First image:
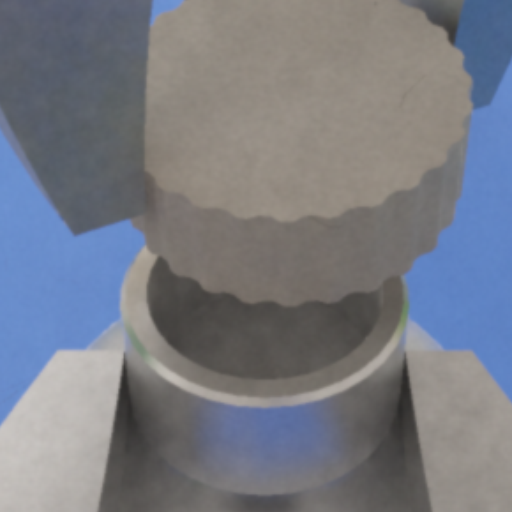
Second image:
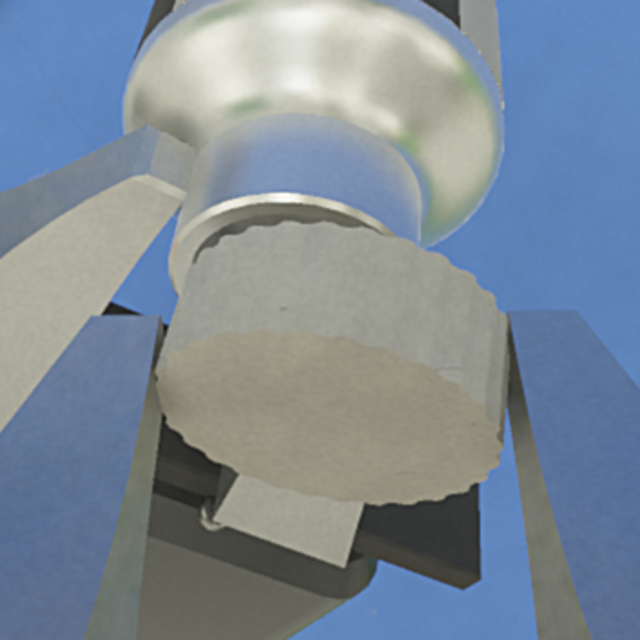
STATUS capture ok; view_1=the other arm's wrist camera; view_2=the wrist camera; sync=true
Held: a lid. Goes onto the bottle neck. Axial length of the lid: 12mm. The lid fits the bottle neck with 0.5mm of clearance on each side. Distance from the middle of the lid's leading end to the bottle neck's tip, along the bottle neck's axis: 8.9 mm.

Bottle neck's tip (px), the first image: [264, 285]
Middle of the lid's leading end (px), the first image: [291, 166]
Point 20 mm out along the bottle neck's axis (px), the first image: [264, 127]
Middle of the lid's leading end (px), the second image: [344, 321]
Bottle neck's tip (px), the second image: [292, 284]
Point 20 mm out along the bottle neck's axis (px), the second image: [272, 441]
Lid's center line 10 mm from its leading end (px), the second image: [327, 409]
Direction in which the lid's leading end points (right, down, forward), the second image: [0.17, -0.69, 0.71]
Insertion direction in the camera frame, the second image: [0.06, -0.63, 0.78]
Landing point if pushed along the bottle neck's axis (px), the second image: [350, 256]
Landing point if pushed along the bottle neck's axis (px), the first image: [290, 231]
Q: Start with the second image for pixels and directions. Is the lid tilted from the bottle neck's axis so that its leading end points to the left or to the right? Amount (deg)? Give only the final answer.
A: Right, 6 deg
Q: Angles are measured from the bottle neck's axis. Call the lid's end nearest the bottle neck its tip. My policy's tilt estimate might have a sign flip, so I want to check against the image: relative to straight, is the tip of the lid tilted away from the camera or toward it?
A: The tip is tilted toward the camera.
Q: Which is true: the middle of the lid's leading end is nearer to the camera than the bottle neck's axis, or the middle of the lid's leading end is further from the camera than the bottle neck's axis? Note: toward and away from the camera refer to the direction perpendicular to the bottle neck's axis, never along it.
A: Nearer
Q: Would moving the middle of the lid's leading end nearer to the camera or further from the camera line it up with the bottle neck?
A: Further
